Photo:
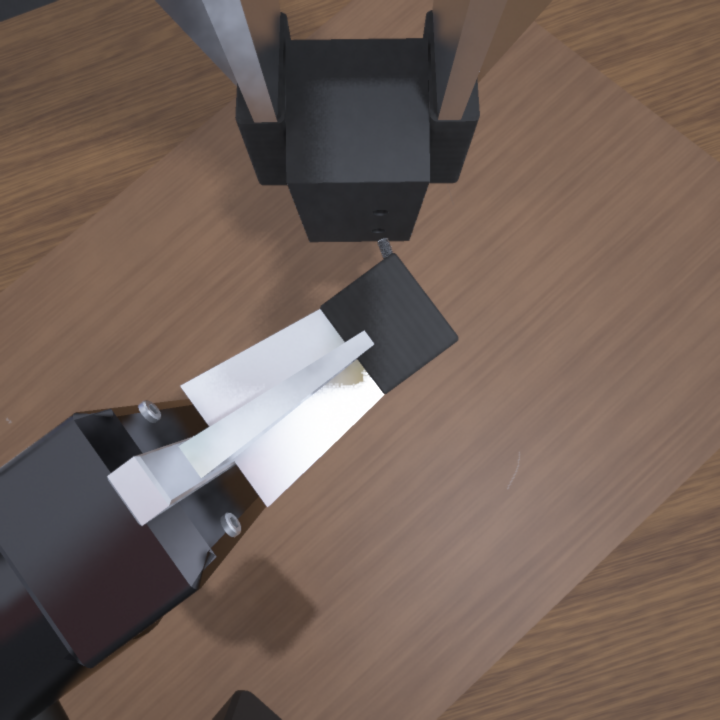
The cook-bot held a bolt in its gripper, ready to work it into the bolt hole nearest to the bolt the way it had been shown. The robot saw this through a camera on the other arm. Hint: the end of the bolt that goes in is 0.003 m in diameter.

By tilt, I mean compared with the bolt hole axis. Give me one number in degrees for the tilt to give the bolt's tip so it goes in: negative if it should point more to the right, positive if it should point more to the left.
-20°
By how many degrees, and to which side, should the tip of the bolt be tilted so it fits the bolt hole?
20° to the right
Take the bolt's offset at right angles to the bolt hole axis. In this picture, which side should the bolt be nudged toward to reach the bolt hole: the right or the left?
It should be nudged toward the left.
